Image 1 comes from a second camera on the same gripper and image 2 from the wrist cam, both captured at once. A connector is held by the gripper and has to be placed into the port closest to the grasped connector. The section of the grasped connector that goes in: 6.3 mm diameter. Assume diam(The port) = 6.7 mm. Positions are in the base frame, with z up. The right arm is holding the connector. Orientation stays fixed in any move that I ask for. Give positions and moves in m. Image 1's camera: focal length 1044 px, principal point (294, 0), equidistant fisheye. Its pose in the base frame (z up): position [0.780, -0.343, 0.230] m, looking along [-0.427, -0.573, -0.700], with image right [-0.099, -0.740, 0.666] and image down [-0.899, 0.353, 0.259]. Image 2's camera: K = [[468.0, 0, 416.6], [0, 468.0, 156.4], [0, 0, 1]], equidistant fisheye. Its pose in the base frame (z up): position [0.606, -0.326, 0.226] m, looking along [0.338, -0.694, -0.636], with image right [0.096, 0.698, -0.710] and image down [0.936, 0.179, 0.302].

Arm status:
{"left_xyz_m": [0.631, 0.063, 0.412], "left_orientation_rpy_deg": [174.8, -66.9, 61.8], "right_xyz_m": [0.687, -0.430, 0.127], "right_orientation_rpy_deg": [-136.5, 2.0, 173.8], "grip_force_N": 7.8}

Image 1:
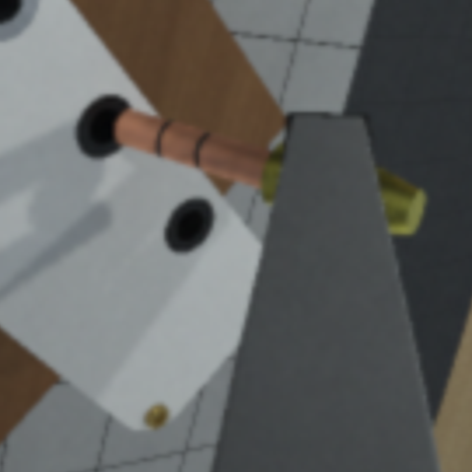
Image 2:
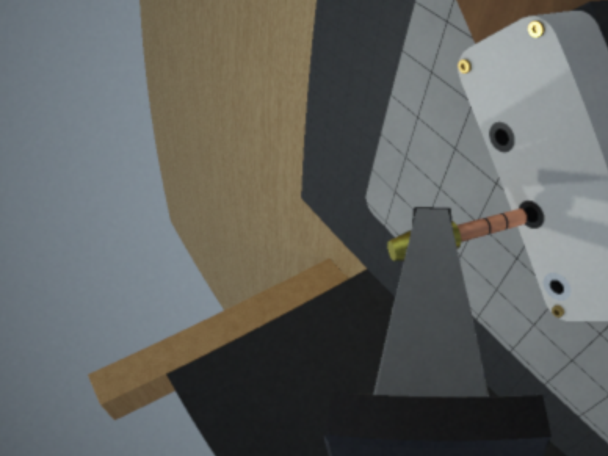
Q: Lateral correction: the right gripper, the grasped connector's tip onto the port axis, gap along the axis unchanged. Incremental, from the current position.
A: [0.000, 0.002, 0.000]
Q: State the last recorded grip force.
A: 7.8 N
